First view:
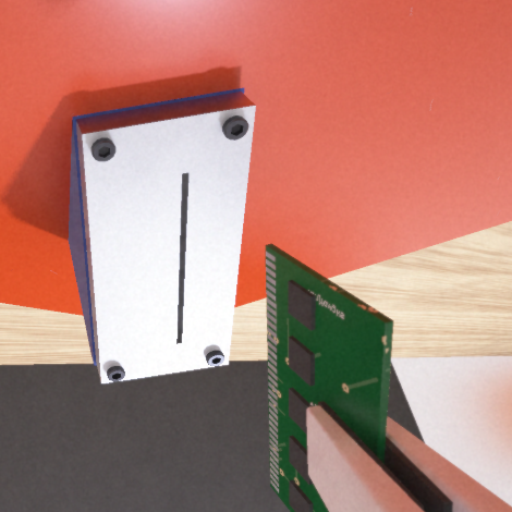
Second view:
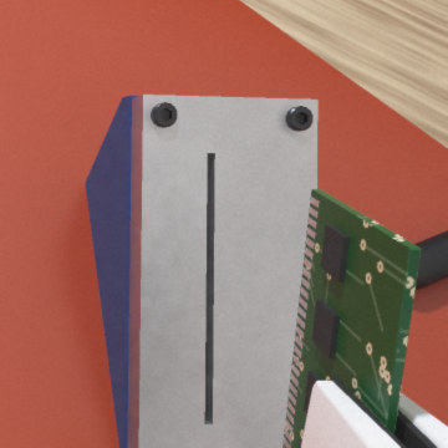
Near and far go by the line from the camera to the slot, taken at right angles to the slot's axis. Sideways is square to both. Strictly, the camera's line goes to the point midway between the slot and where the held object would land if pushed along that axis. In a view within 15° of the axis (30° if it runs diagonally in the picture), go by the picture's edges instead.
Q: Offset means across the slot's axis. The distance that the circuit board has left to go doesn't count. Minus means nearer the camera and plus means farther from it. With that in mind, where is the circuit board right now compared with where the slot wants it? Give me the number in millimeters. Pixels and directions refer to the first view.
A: -5 mm

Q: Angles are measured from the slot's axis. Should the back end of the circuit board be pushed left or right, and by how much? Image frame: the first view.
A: Left, 12°

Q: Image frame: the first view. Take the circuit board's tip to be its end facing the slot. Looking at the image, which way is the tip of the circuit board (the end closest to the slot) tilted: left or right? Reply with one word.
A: left

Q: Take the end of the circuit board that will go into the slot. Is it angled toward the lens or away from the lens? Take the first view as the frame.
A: Away from the lens

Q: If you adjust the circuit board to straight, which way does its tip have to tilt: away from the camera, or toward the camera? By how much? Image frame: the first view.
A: Toward the camera, 10 degrees

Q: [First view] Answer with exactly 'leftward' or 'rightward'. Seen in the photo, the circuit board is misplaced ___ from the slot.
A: rightward

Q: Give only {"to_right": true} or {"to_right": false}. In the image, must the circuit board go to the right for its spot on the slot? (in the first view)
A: {"to_right": false}

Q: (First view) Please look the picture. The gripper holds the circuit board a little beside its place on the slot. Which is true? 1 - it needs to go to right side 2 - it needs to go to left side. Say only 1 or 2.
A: 2
